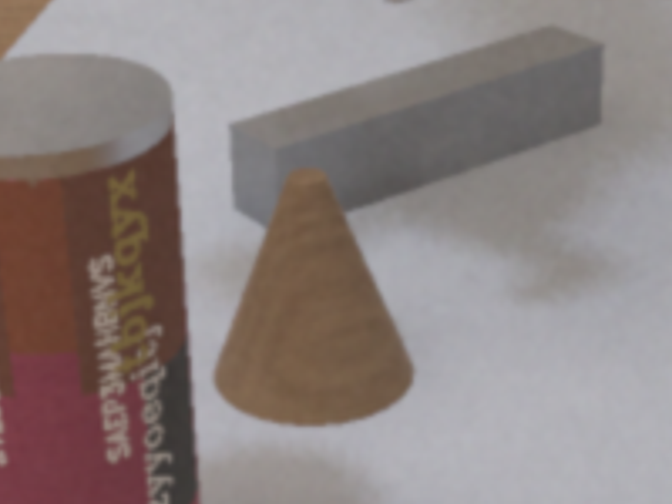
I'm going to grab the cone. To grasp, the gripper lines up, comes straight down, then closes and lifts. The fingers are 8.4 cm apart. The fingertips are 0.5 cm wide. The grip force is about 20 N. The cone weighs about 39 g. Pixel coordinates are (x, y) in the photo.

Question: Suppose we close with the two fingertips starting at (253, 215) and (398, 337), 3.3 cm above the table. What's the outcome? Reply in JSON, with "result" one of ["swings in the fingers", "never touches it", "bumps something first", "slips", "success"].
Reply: {"result": "success"}
